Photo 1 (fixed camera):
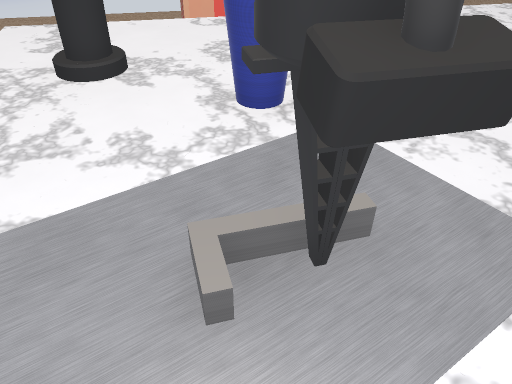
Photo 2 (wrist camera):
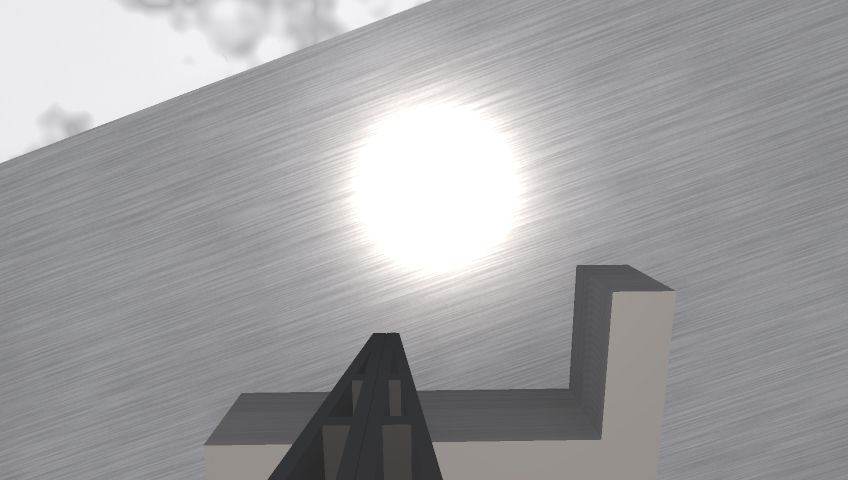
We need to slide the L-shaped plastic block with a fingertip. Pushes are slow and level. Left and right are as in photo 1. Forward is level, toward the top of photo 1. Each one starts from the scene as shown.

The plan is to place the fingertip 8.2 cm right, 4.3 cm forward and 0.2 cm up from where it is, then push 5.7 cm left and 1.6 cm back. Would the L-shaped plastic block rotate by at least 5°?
No.

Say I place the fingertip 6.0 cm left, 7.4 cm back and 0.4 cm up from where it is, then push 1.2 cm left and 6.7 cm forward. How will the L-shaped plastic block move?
It slides, and turns clockwise by about 20° (seen from above).

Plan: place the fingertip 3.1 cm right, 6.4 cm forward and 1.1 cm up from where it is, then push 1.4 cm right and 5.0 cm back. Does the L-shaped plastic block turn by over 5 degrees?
Yes

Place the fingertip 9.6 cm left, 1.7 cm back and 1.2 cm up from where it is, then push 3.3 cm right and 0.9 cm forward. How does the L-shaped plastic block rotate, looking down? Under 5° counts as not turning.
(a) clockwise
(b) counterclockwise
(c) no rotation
c
